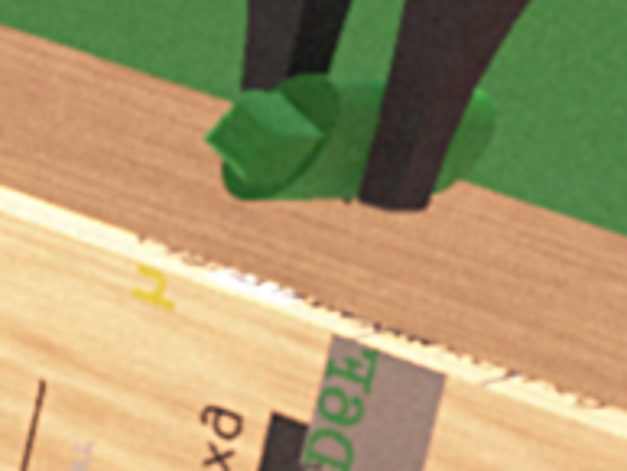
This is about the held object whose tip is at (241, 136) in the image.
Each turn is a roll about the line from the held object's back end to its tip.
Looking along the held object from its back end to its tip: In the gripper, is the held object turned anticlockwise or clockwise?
anticlockwise
